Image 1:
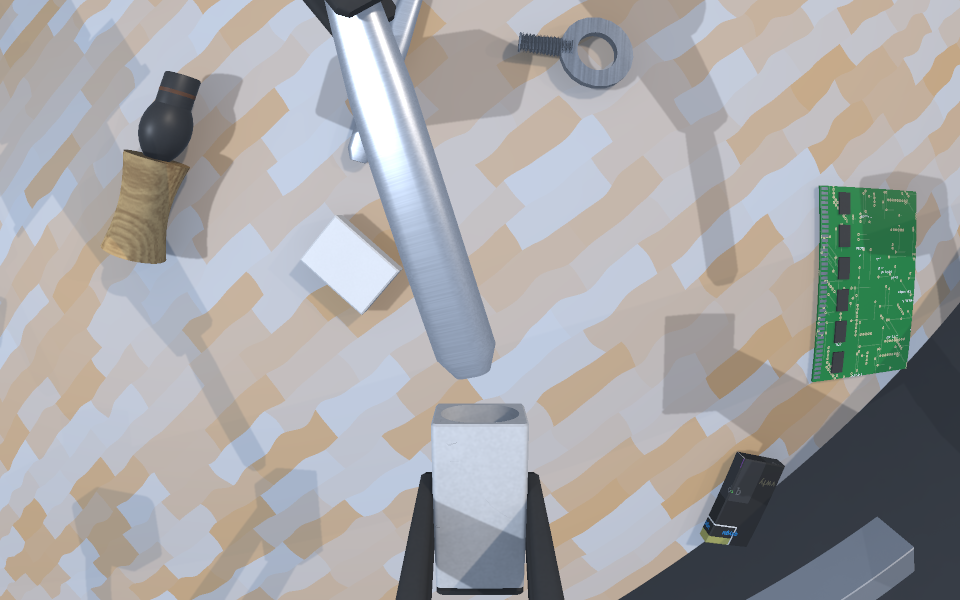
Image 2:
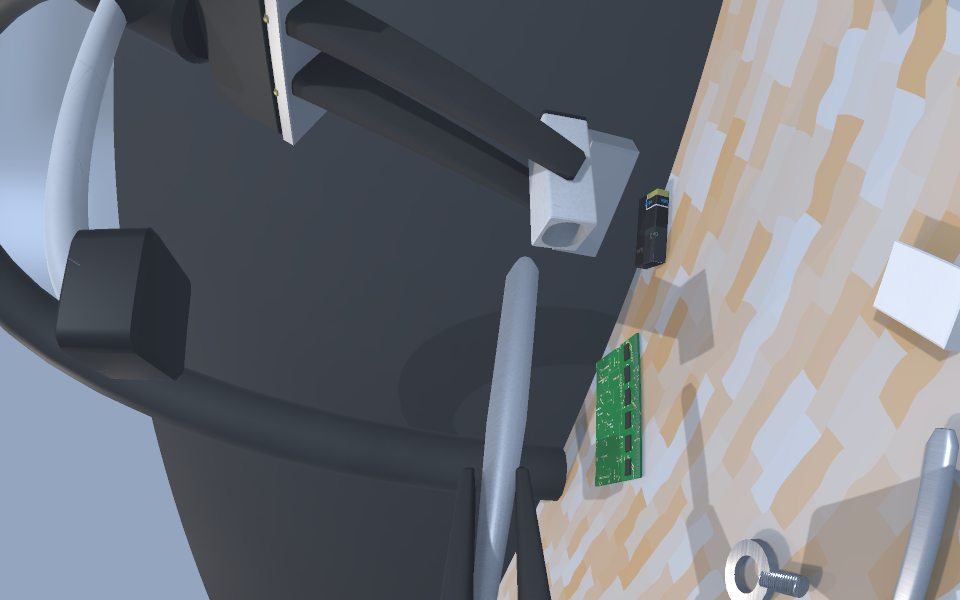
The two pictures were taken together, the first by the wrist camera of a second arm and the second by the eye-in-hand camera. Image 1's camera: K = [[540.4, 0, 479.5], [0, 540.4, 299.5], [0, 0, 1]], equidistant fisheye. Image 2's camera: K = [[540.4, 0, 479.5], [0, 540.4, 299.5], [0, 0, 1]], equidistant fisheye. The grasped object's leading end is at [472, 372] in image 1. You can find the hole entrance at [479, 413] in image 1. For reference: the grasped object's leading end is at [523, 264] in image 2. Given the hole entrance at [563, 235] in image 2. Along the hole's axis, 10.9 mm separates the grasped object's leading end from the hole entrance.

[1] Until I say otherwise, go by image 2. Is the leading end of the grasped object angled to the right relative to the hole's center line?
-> yes
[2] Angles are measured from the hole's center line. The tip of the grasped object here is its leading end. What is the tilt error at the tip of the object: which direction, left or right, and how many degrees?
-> Right, 4°
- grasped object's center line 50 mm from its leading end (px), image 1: [375, 75]
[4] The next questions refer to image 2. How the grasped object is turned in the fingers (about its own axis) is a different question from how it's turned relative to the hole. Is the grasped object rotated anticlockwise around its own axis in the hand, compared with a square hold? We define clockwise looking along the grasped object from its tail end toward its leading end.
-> no
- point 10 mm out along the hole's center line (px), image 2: [565, 267]
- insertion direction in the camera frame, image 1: [0.00, 1.00, 0.09]
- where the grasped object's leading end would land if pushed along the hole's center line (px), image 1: [473, 434]
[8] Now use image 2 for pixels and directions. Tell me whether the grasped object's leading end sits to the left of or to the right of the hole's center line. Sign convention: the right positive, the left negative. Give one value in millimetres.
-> -11
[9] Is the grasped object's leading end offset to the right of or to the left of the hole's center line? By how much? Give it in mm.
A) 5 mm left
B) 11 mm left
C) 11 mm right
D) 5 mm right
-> B
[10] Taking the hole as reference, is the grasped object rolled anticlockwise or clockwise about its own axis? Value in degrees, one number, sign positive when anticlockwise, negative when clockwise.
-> -15
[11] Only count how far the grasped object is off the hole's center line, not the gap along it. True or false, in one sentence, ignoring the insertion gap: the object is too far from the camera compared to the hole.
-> False, it is not too far from the camera.
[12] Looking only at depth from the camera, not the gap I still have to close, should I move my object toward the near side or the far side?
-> Toward the far side.
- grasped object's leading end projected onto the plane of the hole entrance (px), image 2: [522, 228]
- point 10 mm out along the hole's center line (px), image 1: [479, 362]
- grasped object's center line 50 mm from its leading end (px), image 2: [504, 436]
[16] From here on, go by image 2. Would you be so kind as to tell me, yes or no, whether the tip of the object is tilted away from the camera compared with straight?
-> Yes
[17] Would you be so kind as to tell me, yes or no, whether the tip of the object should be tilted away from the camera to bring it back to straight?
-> No
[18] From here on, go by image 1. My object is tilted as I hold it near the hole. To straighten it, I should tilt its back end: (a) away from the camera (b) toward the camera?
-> a
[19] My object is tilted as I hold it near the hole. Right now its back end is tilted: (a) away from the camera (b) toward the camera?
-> b
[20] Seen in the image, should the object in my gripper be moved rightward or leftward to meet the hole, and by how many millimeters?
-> Rightward, 1 mm
